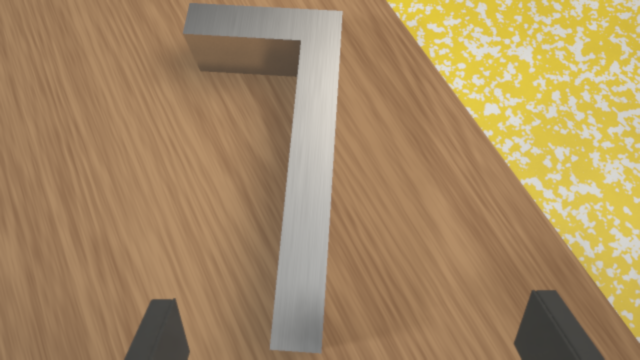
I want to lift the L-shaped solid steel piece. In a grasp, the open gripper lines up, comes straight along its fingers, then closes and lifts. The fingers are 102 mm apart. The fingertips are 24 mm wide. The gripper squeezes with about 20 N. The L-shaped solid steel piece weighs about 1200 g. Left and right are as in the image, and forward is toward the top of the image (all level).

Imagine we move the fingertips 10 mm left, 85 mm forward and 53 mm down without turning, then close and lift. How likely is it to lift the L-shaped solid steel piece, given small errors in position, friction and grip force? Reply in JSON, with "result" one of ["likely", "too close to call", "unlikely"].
{"result": "too close to call"}

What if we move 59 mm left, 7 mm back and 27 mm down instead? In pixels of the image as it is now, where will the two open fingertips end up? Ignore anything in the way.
(40, 347) and (325, 340)
